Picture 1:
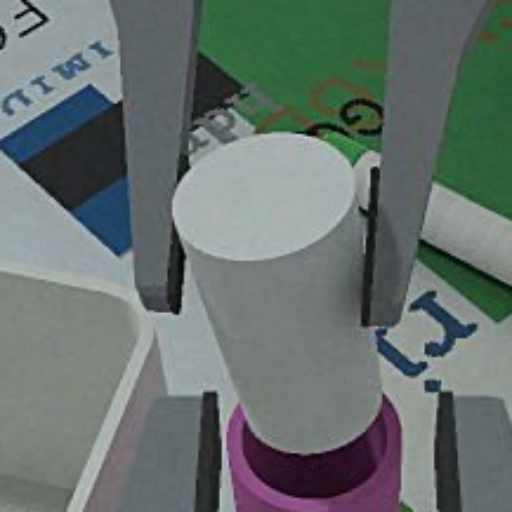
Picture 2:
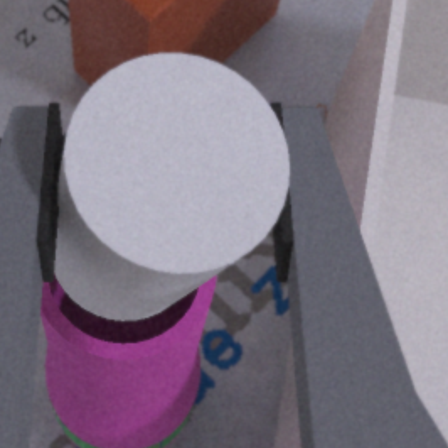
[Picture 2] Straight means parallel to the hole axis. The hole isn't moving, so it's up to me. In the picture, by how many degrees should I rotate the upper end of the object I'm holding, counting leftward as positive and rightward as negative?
7.9°

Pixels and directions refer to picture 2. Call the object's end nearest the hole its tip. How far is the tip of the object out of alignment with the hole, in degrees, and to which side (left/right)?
7.9 degrees, left

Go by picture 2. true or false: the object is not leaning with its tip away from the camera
false

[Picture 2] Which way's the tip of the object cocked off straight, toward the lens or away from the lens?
Away
